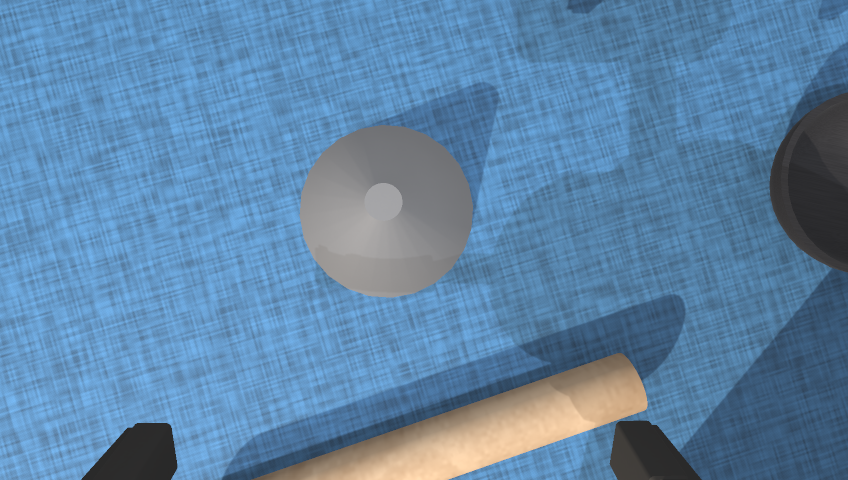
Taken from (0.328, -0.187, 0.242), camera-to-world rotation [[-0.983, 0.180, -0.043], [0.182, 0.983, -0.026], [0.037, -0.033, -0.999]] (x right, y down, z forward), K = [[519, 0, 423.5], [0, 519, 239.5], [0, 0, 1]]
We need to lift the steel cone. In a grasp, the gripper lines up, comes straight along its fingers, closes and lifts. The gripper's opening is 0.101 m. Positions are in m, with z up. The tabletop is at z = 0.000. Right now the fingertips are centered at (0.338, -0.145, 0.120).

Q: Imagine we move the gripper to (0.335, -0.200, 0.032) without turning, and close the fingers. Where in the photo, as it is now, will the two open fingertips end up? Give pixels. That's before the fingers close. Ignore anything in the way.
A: (255, 227) and (505, 230)

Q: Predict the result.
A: It slips out of the fingers as they lift.
